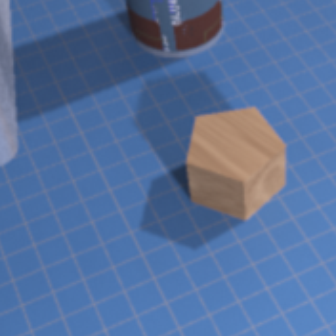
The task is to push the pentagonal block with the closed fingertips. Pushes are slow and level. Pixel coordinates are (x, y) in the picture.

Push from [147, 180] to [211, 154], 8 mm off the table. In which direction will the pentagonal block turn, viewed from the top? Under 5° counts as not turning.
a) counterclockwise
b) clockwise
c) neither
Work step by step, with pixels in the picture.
In the picture, it goes mostly right.
The center of mass is at [234, 162]. Projected to the push's height, it's at [235, 173].
The push's line passes above the center of mass.
Pushing right, above the center of mass, turns it clockwise.
Answer: b
